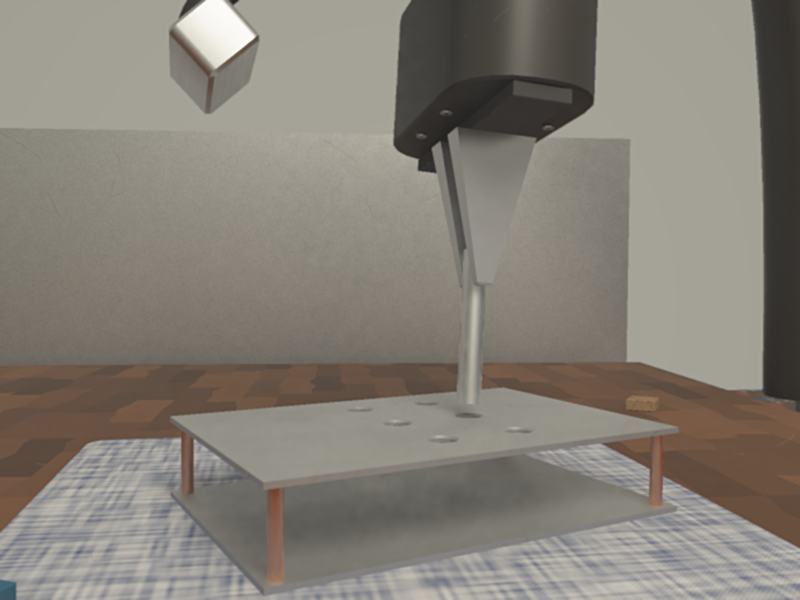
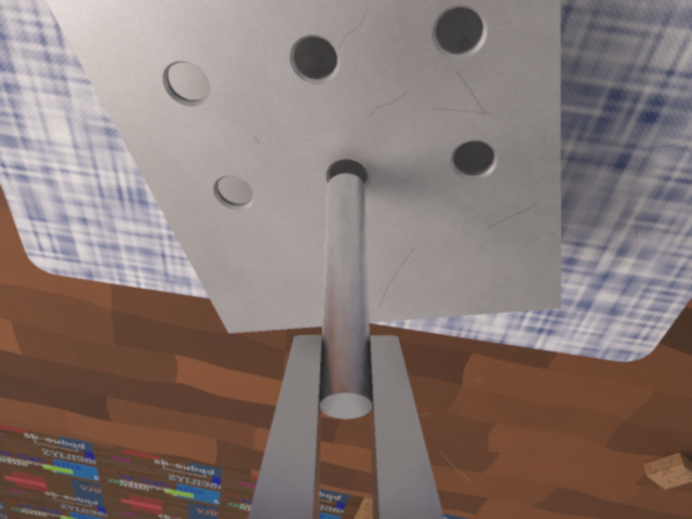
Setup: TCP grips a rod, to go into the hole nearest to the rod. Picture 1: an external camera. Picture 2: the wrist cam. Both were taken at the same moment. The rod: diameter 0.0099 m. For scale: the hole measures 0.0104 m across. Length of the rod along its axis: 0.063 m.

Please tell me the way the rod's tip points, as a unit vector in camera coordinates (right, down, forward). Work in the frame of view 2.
[0.00, -0.73, 0.68]

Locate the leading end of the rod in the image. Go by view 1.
[468, 403]

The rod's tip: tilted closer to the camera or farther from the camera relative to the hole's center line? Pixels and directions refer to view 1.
Closer

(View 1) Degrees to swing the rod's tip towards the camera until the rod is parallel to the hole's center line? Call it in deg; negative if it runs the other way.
-8

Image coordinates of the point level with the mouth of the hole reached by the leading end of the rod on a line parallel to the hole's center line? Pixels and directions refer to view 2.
[348, 177]

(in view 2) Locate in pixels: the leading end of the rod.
[345, 188]

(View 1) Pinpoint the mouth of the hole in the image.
[468, 415]

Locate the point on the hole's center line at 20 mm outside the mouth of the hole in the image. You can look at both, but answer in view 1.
[468, 366]

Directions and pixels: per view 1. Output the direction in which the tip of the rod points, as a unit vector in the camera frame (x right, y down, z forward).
[-0.06, 0.99, -0.09]

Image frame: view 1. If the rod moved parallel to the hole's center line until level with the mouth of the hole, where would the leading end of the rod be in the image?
[468, 415]

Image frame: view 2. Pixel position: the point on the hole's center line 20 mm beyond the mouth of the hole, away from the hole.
[338, 224]

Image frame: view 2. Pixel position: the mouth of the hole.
[348, 177]

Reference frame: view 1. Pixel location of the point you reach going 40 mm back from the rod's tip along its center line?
[473, 306]

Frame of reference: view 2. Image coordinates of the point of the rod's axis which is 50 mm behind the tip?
[345, 348]

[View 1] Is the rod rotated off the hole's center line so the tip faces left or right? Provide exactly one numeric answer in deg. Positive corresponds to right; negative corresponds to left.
-2

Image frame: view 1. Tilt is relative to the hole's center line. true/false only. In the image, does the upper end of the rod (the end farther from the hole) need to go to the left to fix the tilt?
true
